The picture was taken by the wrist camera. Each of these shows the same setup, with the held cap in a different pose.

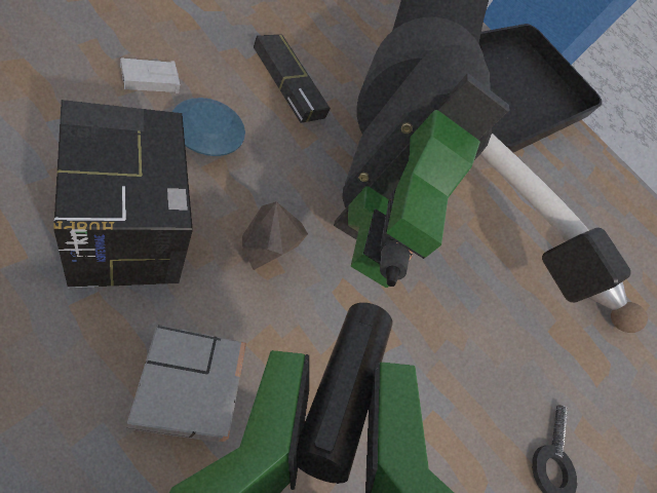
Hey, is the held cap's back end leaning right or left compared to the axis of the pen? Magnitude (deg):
left, 6.6°
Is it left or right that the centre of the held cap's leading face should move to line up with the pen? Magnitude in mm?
right, 5.1 mm
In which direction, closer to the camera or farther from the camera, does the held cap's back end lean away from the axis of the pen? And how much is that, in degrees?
farther, 0.3°
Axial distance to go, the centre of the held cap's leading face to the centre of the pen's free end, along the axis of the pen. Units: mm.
22.8 mm

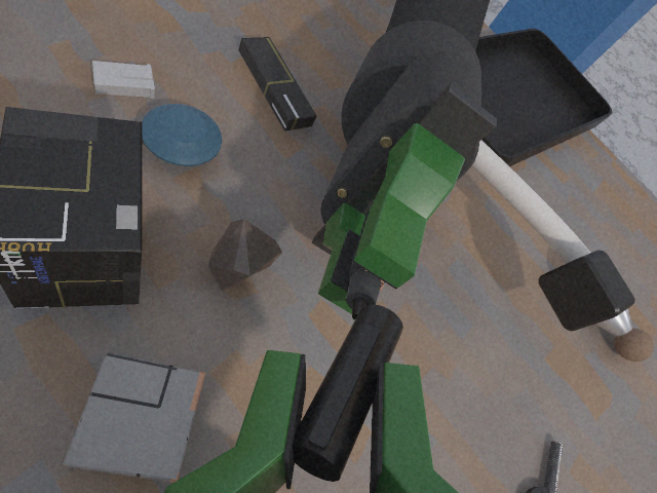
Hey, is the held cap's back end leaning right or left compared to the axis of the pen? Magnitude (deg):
left, 11.3°
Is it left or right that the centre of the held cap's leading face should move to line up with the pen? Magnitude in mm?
left, 7.7 mm
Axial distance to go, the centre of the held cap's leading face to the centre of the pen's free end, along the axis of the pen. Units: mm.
1.5 mm

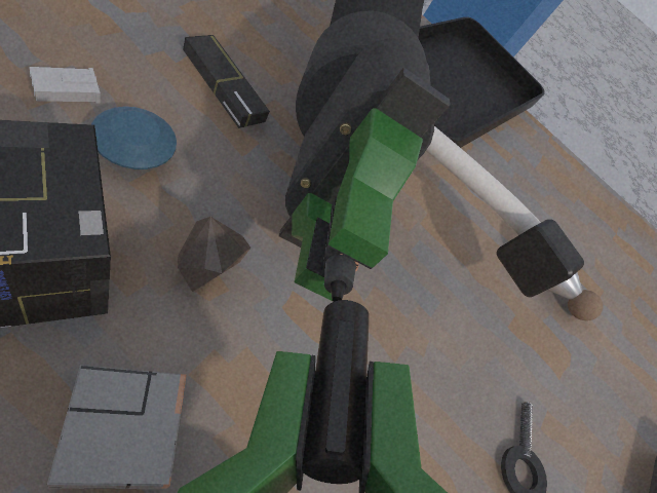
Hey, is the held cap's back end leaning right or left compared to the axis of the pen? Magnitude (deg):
0.0°
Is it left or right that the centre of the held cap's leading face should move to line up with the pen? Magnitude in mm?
left, 3.6 mm
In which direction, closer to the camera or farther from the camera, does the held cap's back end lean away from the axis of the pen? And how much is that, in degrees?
0.0°
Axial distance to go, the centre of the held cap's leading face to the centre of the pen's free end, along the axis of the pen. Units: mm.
6.7 mm

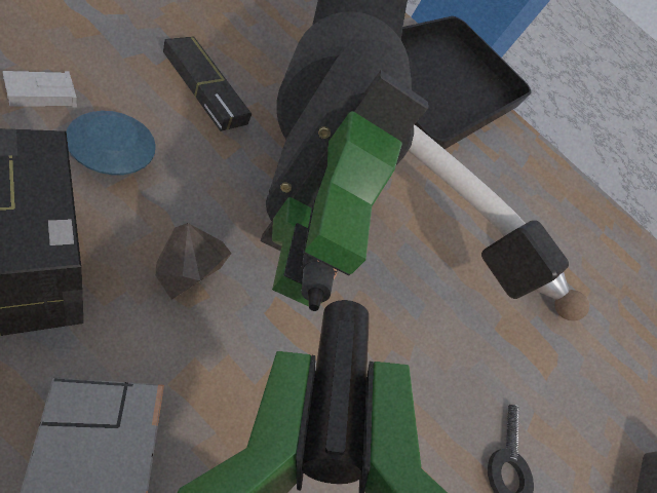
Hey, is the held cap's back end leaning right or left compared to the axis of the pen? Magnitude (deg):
left, 1.0°
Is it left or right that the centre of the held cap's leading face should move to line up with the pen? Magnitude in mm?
left, 10.6 mm
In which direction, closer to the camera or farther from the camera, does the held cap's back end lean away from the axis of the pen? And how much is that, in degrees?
0.0°
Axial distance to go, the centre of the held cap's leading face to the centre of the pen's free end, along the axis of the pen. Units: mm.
2.5 mm

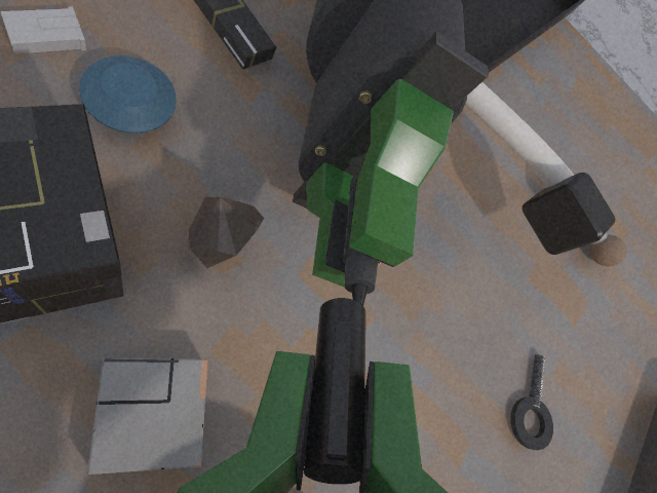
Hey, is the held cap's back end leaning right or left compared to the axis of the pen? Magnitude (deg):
right, 2.1°
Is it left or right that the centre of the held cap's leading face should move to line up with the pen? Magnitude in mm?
right, 4.7 mm
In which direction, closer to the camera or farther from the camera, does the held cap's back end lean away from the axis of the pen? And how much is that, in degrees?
closer, 9.4°
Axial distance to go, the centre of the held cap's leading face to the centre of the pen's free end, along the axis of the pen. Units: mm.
2.7 mm

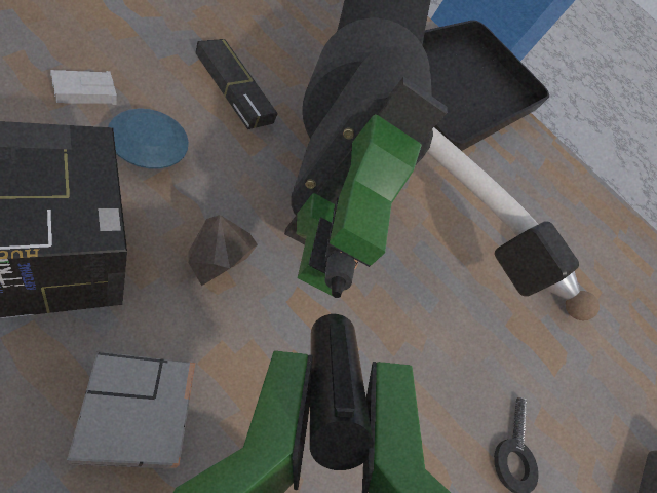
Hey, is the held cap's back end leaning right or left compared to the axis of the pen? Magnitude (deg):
right, 6.6°
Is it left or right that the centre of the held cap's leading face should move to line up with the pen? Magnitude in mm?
left, 0.7 mm
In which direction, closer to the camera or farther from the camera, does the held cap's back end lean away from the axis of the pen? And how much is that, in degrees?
closer, 22.5°
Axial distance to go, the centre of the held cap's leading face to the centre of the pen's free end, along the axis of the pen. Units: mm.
16.3 mm

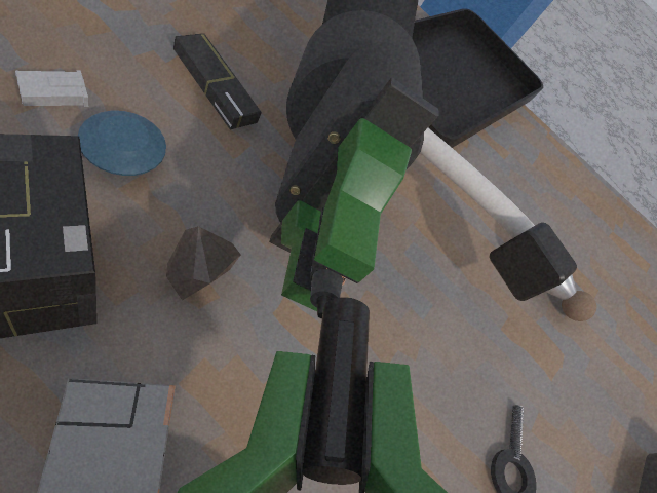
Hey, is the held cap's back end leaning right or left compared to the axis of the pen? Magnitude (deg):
right, 0.3°
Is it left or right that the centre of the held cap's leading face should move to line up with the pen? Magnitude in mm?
left, 7.5 mm
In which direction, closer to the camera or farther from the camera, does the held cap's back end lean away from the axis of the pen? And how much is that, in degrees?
farther, 4.1°
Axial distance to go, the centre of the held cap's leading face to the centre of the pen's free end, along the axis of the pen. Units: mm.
2.3 mm

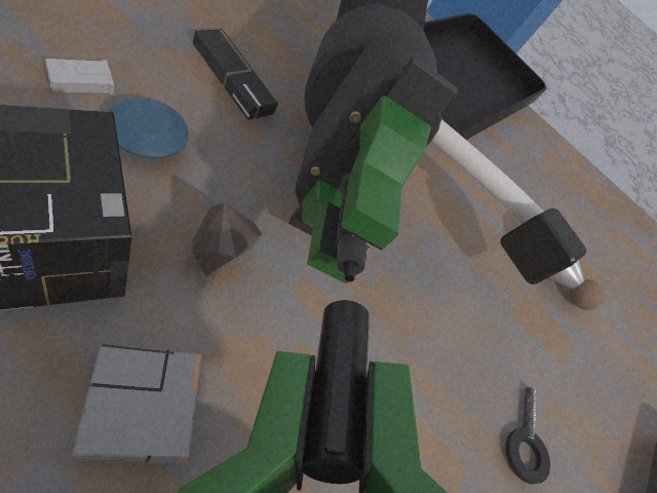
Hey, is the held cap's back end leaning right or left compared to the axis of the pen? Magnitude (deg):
0.0°
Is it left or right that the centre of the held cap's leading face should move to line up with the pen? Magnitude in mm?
0.0 mm
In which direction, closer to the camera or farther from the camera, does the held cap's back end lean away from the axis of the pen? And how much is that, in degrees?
0.0°
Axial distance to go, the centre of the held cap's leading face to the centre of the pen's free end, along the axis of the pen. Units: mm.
15.8 mm
